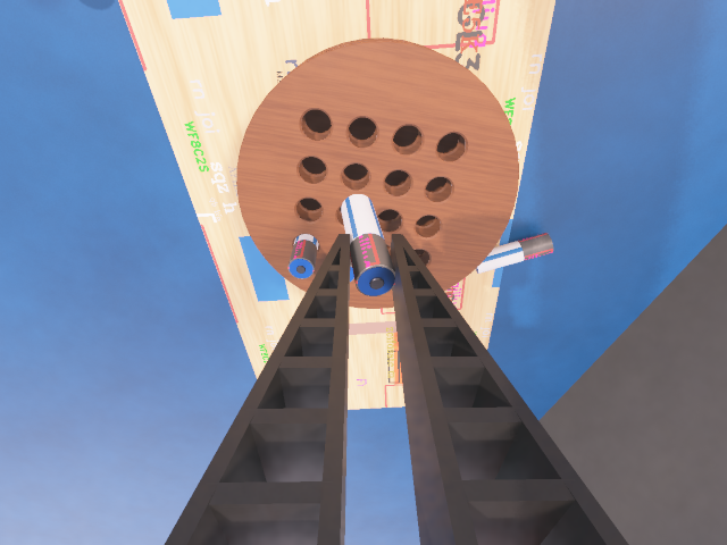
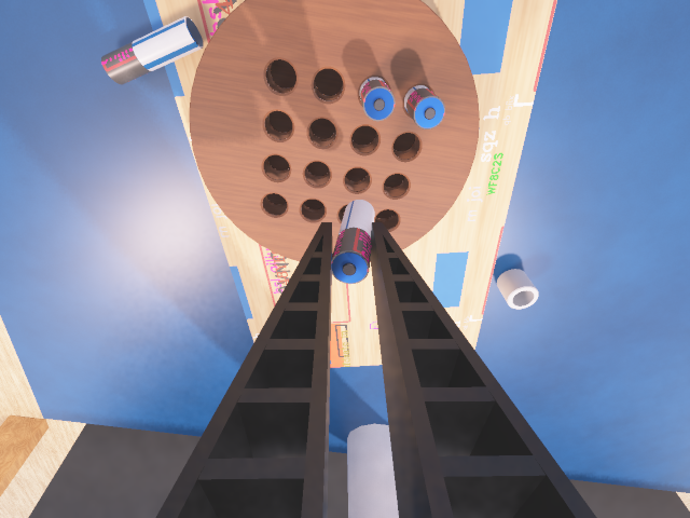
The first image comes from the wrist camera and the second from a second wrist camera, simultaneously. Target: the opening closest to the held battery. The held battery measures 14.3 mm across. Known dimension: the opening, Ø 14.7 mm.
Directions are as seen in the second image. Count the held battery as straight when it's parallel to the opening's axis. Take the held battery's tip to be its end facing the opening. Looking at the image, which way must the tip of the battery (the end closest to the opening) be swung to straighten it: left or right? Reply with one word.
left
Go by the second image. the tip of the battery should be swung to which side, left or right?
left
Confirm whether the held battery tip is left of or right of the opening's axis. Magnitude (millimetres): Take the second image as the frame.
Left, 0.7 mm
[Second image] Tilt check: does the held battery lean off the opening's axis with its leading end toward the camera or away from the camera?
Away
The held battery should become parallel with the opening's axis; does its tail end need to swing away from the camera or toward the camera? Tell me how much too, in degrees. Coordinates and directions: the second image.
Away, 6°
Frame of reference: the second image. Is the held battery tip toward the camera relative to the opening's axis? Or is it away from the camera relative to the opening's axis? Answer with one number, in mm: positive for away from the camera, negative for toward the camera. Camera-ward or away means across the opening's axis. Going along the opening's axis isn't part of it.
0.6
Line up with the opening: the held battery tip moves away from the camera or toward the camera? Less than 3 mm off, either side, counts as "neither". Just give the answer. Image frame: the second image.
neither
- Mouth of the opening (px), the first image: (355, 177)
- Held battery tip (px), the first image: (357, 208)
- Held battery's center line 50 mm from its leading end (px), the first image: (376, 281)
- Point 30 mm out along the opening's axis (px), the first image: (355, 201)
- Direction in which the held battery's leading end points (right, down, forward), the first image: [-0.15, -0.64, 0.76]
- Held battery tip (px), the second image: (359, 213)
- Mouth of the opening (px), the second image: (357, 180)
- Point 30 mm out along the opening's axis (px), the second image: (360, 204)
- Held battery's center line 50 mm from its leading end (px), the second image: (349, 268)
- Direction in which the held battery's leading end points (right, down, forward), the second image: [0.11, -0.51, 0.85]
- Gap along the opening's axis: 38.2 mm
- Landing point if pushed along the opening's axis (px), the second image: (356, 181)
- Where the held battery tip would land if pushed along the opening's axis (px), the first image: (356, 176)
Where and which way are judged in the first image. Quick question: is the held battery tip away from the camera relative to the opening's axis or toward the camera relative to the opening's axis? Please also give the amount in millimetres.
Toward, 0.7 mm
